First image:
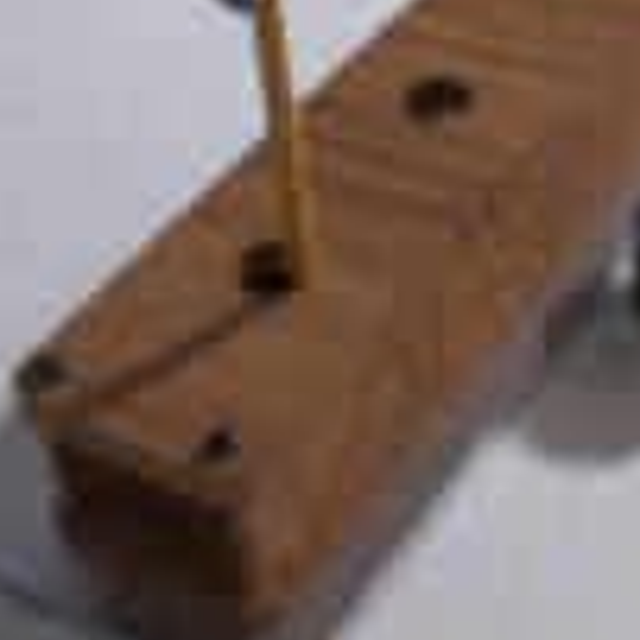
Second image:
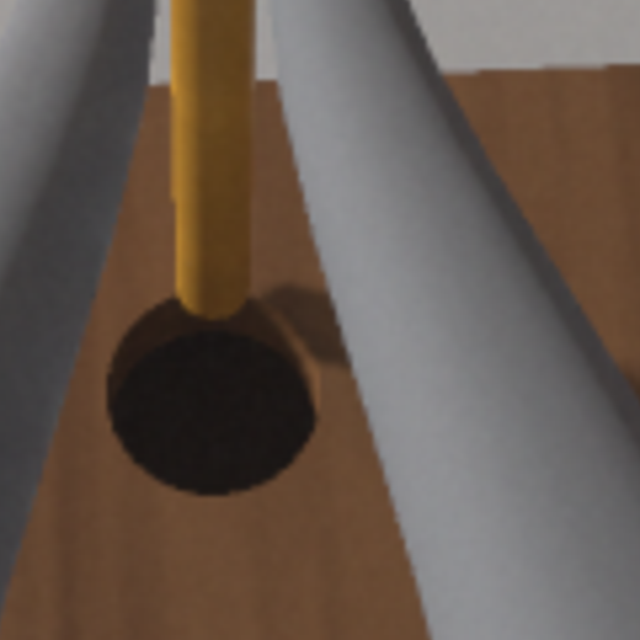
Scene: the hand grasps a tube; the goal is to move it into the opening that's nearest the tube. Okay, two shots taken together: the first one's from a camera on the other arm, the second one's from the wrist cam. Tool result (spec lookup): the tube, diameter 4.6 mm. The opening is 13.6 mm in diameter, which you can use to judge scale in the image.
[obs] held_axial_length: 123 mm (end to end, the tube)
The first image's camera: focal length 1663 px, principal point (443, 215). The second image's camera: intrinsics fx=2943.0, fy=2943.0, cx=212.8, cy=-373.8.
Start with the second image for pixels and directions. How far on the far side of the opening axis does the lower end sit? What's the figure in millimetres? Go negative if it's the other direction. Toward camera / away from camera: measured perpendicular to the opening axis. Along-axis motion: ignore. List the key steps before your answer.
The second image: lower end at (213, 284), opening at (213, 390)
The first image: lower end at (301, 269), opening at (272, 267)
Let g be the gap along the axis, d the offset away from the second image's camera, and s the offset to the right in the second image
s ≈ 0.0 mm
In the second image it looks 6.5 mm out along the axis: 0.36 g + 0.93 d = 6.5
In the first image it looks -1.0 mm out along the axis: 0.76 g - 0.44 d - 0.47 s = -1.0
Solving: g = 2.2 mm, d = 6.1 mm
So: 6.1

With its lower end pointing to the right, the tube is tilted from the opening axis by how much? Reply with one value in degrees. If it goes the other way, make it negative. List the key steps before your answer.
Lower end at (213, 284)
30 mm back along its center line: (213, 64)
If it were straight, that would be at (213, 64)
The difference has a component of 0.0 px to the right
At about 18.09 px/mm, that's 0.0 / 18.09 = 0.0 mm
Its top leans asin(0.0 / 30) = 0° that way
So: 0

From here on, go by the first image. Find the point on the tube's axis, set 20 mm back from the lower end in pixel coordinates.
(288, 170)

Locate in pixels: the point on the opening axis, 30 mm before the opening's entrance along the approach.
(249, 116)

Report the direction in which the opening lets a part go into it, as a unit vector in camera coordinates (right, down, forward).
[0.05, 0.77, 0.63]

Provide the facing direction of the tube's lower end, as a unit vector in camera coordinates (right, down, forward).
[0.05, 0.77, 0.63]

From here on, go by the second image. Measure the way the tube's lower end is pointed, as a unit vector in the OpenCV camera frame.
[0.00, 0.59, 0.81]

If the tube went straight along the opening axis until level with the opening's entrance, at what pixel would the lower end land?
(213, 298)

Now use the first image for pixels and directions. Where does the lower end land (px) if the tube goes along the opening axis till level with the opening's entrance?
(302, 280)
